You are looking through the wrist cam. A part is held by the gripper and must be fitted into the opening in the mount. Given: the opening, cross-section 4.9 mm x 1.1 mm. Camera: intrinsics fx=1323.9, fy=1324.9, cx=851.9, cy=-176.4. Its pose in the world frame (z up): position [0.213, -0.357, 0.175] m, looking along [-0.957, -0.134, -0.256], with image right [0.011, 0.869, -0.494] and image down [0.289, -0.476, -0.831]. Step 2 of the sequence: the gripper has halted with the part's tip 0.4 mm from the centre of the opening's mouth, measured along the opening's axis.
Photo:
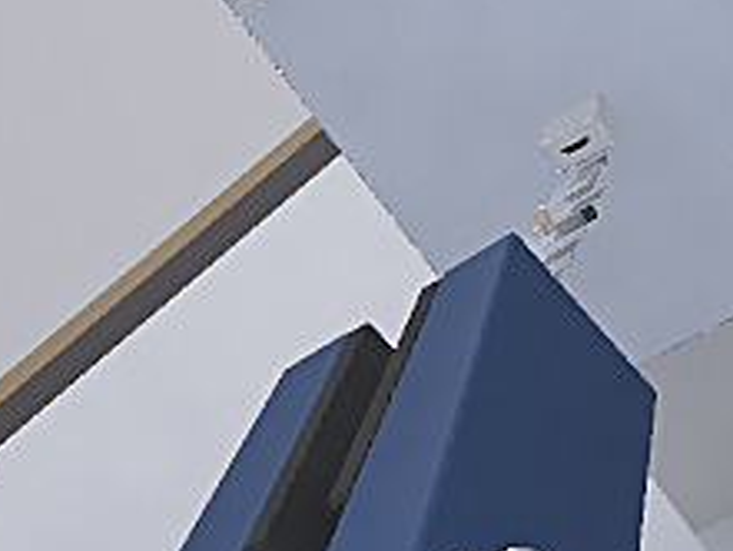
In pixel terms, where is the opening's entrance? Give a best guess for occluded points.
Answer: [576, 146]
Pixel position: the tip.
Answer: [596, 163]
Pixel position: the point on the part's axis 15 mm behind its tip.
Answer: [569, 212]
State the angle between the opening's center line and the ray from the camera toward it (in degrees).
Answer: 32
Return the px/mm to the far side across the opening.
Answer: 6.4
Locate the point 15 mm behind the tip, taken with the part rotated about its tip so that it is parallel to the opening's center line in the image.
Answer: [575, 226]
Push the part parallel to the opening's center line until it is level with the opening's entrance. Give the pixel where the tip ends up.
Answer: [596, 162]
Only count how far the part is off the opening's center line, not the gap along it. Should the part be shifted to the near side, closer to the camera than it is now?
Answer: Yes
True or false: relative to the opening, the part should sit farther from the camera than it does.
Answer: False
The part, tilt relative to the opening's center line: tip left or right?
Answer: Right
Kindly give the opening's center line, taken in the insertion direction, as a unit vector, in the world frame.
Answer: [-1.00, 0.00, 0.00]
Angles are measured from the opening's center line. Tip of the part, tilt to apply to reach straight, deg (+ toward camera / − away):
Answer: 6°
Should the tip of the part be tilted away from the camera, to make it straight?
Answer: No
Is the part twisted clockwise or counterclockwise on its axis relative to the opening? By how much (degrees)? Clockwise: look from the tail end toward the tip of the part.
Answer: Can't tell exactly from this view: probably between 7 deg clockwise and 21 deg counterclockwise. A closer look or another angle would help.
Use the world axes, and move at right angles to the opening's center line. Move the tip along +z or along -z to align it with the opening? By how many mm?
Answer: 3.5 mm +z
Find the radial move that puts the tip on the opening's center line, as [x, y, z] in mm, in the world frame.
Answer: [0.0, -1.1, 3.5]
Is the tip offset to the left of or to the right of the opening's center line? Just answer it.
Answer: Right
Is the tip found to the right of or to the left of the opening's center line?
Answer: Right
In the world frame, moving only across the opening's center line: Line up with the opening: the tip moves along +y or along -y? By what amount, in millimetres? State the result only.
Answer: 1.1 mm -y
